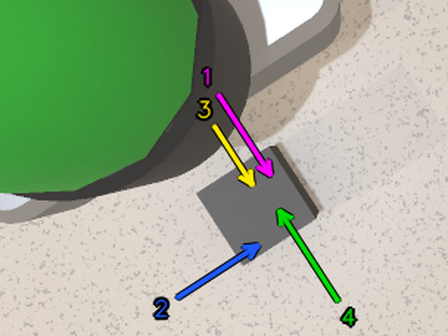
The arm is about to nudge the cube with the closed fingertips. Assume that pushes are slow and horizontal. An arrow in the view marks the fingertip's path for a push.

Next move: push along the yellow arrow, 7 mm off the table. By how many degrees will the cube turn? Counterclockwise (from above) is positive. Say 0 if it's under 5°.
0

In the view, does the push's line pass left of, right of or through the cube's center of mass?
Through it

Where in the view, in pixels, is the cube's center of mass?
[260, 202]

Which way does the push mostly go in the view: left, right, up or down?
down

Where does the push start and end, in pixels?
From [214, 126] to [251, 184]
